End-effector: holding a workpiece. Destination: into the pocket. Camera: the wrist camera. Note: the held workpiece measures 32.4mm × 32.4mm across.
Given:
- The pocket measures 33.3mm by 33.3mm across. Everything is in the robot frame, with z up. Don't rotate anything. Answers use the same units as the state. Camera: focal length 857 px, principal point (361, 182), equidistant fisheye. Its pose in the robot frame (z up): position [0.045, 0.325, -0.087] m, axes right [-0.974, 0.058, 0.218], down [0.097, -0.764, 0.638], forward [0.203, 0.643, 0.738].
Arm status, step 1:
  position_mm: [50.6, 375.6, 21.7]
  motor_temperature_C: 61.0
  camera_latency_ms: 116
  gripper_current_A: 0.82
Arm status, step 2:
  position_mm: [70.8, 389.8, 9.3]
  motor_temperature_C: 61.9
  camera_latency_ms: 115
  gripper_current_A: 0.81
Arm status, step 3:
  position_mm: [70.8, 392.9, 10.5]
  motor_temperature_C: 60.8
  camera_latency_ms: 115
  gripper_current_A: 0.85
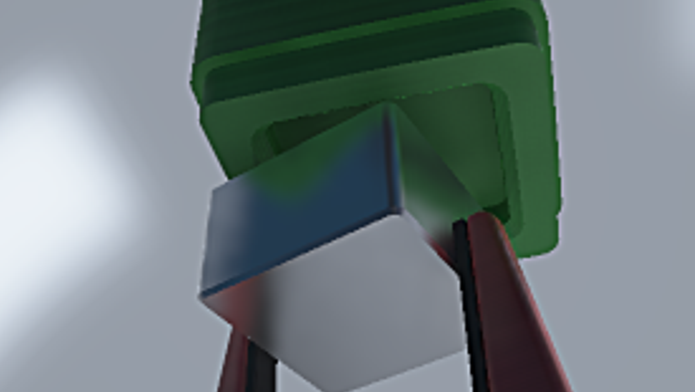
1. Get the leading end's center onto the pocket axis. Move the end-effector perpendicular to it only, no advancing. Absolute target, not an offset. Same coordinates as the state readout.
[64.4, 393.6, 11.2]
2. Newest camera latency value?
115 ms
